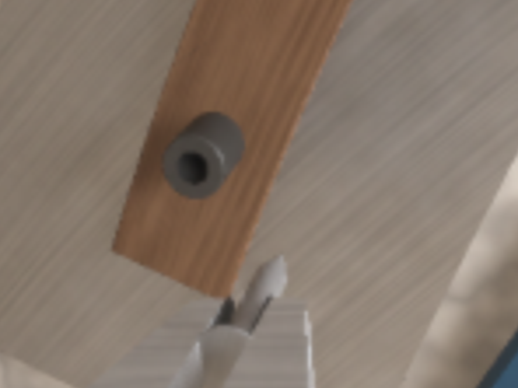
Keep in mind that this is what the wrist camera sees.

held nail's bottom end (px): x=281, y=256
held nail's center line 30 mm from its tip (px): x=240, y=339
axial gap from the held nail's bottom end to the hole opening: 2.1 mm
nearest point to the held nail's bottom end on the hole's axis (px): x=189, y=172
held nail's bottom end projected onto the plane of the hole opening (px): x=283, y=251
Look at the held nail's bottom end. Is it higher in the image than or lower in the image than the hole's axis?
lower
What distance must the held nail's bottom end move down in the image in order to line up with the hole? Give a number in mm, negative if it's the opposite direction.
-17.5
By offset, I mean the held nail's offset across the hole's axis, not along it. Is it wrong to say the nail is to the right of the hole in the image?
No
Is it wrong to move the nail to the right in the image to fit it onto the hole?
Yes
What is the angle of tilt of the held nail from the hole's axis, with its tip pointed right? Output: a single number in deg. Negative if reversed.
0
